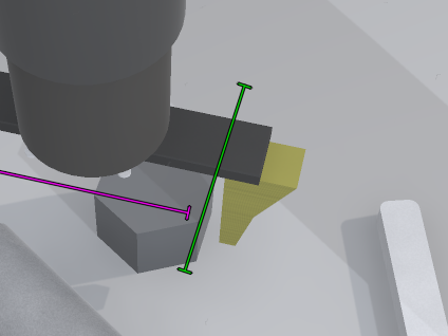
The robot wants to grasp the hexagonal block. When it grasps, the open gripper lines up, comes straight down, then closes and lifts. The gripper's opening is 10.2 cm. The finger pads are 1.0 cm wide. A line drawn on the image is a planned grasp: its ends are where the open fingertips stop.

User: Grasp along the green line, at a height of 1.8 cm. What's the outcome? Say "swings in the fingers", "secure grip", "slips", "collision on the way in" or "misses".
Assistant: slips
